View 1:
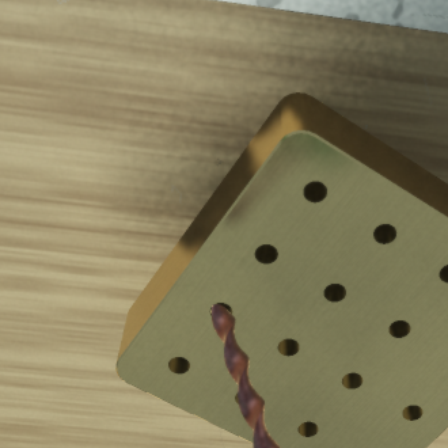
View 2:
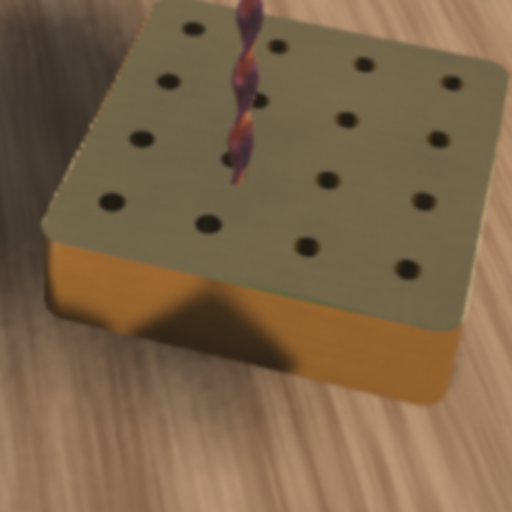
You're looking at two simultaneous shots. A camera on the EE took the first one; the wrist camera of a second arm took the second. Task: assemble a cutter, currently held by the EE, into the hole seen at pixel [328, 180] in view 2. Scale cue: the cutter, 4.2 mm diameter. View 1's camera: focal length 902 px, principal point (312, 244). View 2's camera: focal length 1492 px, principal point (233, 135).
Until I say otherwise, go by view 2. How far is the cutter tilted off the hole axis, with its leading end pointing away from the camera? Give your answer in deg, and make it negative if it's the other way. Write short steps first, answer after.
If it were straight, the cutter would be seen about 47° from end-on
It's seen about 63° from end-on
Its tail end leans 63 - 47 = 16° away from the camera, so its leading end points toward the camera
So: -16

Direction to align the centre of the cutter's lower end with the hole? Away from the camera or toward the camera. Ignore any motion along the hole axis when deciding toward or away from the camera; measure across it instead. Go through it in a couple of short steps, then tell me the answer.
View 2: leading end at (237, 179), hole at (328, 180)
View 1: leading end at (220, 310), hole at (288, 347)
Let g be the gap along the axis, d the offset away from view 2's camera, and s the offset to the right in view 2
s ≈ -14.6 mm
In view 2 it looks -1.8 mm out along the axis: 0.74 g + 0.68 d + 0.03 s = -1.8
In view 1 it looks -12.2 mm across the axis (right is positive): 0.89 d - 0.46 s = -12.2
Solving: g = 17.7 mm, d = -21.3 mm
So: away
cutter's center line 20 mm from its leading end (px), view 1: (246, 387)
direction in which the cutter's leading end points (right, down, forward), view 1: [-0.29, -0.58, 0.76]
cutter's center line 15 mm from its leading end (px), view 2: (244, 90)
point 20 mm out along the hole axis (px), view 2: (340, 91)
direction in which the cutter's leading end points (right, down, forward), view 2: [-0.06, 0.90, 0.43]
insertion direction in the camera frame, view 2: [-0.06, 0.75, 0.66]
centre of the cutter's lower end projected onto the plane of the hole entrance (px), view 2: (231, 257)
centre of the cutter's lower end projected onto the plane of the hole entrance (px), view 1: (224, 258)

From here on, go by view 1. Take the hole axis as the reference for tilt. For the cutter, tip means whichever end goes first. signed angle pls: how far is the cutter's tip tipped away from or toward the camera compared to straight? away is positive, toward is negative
-5°

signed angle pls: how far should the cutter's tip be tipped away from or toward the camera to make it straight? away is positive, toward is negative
+5°

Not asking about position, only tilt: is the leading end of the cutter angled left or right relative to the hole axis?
left

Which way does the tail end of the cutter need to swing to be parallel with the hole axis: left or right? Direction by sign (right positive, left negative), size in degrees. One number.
-15
